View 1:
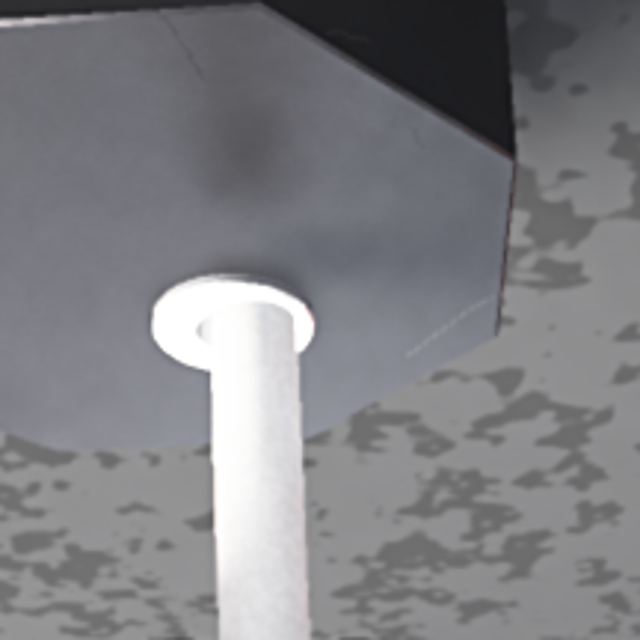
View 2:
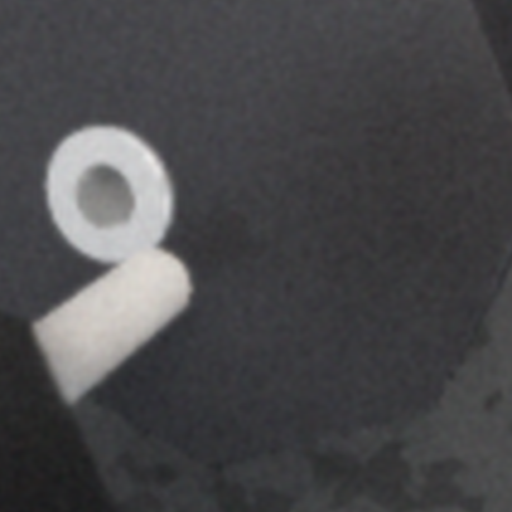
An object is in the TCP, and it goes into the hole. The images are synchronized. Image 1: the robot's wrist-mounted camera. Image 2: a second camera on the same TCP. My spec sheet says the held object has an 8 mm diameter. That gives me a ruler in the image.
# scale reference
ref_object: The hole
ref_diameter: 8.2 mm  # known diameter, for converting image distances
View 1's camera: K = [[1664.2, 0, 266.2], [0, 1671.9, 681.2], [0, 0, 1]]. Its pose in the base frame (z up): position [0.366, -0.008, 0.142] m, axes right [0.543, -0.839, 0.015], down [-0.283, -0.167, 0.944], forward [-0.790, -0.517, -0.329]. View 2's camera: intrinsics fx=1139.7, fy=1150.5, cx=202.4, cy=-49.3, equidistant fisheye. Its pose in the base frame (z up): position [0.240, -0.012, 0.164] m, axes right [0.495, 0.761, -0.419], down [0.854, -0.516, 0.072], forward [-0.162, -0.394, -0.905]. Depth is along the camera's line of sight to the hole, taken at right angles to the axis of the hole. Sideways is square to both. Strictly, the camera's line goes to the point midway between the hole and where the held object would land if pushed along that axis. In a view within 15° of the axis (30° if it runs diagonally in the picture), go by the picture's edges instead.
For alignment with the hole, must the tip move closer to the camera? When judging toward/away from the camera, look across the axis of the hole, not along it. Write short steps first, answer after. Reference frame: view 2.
View 2: tip at (156, 283), hole at (104, 197)
View 1: tip at (254, 322), hole at (233, 331)
Let g be the gap along the axis, d the offset away from view 2's camera, and s the offset downward in view 2
s ≈ 11.6 mm
In view 2 it looks -0.7 mm out along the axis: 0.56 g + 0.83 d - 0.06 s = -0.7
In view 1 it looks -0.8 mm out along the axis: 0.86 g + 0.26 d - 0.45 s = -0.8
Solving: g = 6.5 mm, d = -4.4 mm
So: No
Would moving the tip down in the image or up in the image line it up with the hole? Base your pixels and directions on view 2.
Up
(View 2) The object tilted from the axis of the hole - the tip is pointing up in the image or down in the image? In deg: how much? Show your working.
Tip at (156, 283)
20 mm back along its center line: (65, 354)
If it were straight, that would be at (62, 349)
The difference has a component of 5.6 px down in the image
At about 10.34 px/mm, that's 5.6 / 10.34 = 0.5 mm
Its rear end leans asin(0.5 / 20) = 1° that way, so its tip points up in the image
So: 1° up
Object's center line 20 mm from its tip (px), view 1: (260, 511)
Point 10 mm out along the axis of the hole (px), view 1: (234, 417)
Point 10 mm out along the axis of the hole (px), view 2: (59, 220)
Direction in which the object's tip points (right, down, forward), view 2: [0.41, -0.09, 0.91]
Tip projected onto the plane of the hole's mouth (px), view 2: (182, 265)
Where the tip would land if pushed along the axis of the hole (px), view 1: (253, 264)
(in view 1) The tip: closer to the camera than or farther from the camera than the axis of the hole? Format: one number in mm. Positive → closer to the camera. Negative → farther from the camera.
12.2
